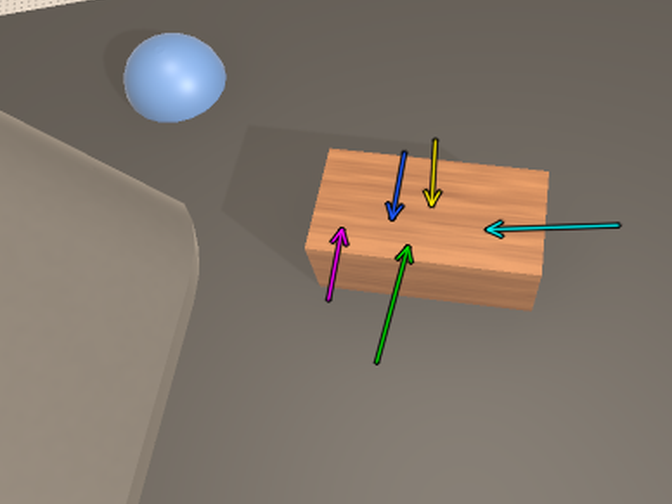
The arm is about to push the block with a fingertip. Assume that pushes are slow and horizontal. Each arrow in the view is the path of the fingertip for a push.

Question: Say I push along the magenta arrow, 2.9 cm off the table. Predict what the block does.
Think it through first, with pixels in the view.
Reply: The push goes from (328, 299) to (341, 229).
In the view, it goes mostly up.
The center of mass is at (431, 230). Projected to the push's height, it's at (430, 217).
The push's line passes left of the center of mass.
Pushing up, left of the center of mass, turns it clockwise.
Answer: It slides, and turns clockwise by about 15° (seen from above).
